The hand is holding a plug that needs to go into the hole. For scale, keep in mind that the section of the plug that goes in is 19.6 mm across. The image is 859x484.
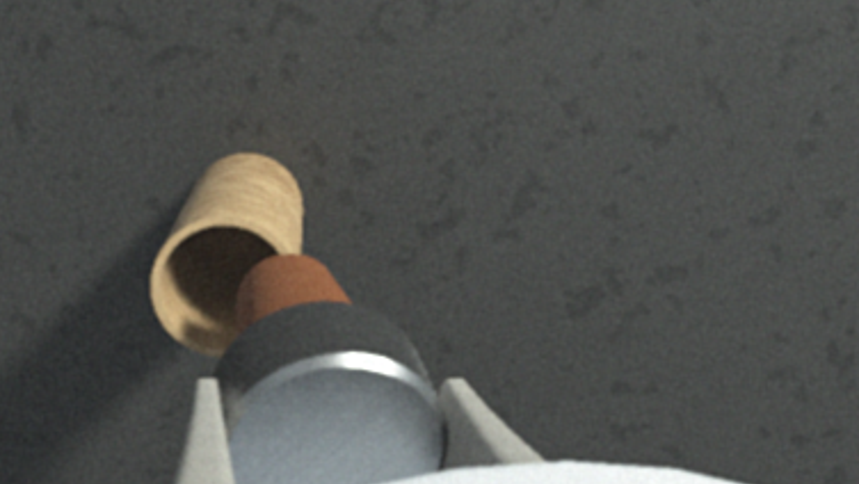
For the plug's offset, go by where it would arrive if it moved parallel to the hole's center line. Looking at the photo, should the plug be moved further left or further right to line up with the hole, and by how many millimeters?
Further left, 9.6 mm
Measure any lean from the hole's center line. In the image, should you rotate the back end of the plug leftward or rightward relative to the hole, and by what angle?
Leftward, 11°
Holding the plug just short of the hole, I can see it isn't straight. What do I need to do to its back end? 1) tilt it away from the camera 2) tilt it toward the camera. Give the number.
2
